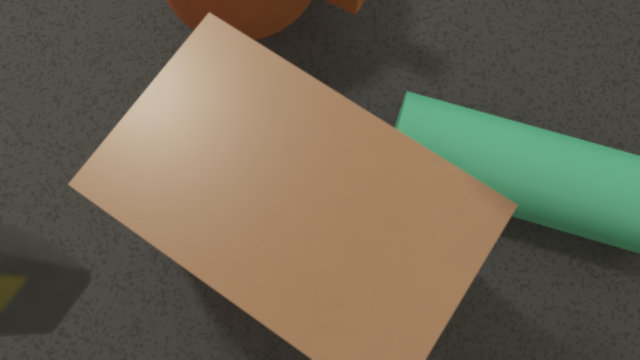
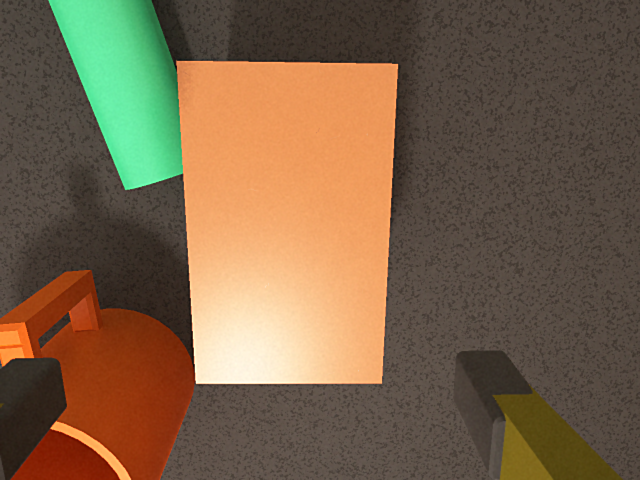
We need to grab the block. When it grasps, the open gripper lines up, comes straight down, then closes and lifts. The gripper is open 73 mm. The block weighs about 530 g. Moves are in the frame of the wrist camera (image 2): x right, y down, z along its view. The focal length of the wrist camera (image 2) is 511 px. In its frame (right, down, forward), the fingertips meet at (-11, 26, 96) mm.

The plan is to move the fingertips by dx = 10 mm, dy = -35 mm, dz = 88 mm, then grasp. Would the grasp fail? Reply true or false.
true

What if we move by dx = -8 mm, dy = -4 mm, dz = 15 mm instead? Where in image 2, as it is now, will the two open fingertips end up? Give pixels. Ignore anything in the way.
(61, 343) and (397, 337)

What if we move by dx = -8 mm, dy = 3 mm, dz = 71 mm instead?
(149, 332) and (373, 329)
